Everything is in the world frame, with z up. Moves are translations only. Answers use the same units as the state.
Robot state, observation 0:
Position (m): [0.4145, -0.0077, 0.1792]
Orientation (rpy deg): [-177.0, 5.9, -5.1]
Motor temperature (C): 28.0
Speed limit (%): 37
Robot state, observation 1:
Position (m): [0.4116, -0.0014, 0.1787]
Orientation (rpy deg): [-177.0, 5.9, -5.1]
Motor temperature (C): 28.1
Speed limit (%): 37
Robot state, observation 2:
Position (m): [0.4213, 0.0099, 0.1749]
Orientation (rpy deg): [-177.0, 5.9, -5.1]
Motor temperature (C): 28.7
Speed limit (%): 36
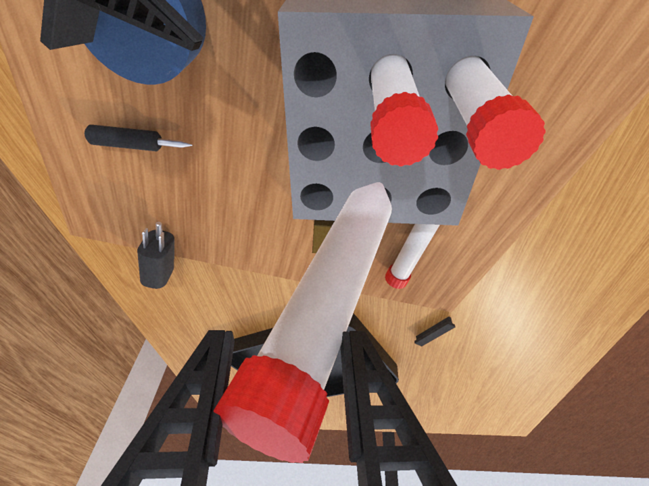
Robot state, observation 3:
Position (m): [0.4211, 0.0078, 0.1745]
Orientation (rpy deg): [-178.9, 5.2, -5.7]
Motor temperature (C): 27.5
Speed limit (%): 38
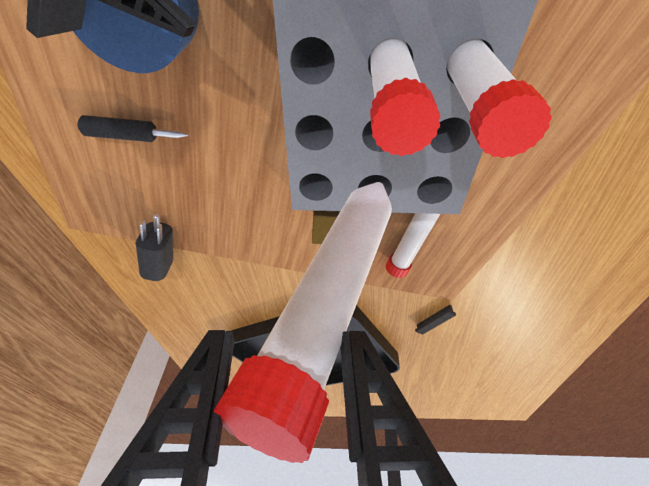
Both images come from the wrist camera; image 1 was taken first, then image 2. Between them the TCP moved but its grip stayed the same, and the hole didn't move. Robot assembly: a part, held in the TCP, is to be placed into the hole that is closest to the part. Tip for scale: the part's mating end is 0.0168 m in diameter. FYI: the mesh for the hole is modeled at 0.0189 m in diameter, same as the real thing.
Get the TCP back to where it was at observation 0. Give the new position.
[0.4145, -0.0077, 0.1792]
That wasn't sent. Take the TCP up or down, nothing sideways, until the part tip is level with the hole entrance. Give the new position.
[0.4211, 0.0078, 0.1312]
